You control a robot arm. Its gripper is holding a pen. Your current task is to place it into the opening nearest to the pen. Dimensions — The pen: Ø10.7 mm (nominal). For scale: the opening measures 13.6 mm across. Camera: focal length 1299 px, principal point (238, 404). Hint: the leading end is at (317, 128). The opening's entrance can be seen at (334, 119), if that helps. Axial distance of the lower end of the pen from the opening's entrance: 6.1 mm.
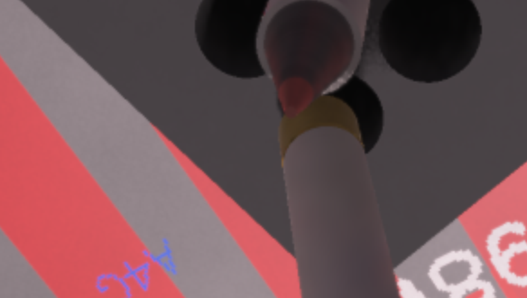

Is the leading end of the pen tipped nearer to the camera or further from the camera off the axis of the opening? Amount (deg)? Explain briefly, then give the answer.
Leading end at (317, 128)
30 mm back along its center line: (340, 247)
If it were straight, that would be at (296, 226)
The difference has a component of 14.2 px further from the camera
At about 7.76 px/mm, that's 14.2 / 7.76 = 1.8 mm
Its rear end leans asin(1.8 / 30) = 3° that way, so its leading end points nearer to the camera
Answer: Nearer, 3 degrees

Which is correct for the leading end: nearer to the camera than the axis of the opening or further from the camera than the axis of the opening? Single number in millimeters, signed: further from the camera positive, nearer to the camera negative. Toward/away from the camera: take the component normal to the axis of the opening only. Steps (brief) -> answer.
Leading end at (317, 128), opening at (334, 119)
Gap along the axis ≈ 6.1 mm
Pushed straight in, it lands at (321, 111)
Its miss has a component of 4.5 px nearer to the camera
Scale that way ≈ 6.89 px/mm
Offset = 4.5 / 6.89 = 0.7 mm
Answer: -0.7

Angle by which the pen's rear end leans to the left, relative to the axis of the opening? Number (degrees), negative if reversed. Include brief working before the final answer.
Leading end at (317, 128)
30 mm back along its center line: (340, 247)
If it were straight, that would be at (296, 226)
The difference has a component of 47.6 px to the right
At about 8.61 px/mm, that's 47.6 / 8.61 = 5.5 mm
Its rear end leans asin(5.5 / 30) = 11° that way, so its leading end points to the left
Answer: -11

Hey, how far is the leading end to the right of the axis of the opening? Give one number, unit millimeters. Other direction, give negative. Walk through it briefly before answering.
Leading end at (317, 128), opening at (334, 119)
Gap along the axis ≈ 6.1 mm
Pushed straight in, it lands at (321, 111)
Its miss has a component of 14.5 px to the left
Scale that way ≈ 7.21 px/mm
Offset = 14.5 / 7.21 = 2.0 mm
Answer: -2.0

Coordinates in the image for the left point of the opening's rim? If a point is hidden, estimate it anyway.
(286, 109)

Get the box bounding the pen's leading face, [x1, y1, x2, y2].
[285, 98, 349, 157]

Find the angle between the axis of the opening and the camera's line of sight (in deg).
22 degrees

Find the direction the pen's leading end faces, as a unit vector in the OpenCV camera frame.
[-0.04, -0.63, 0.78]
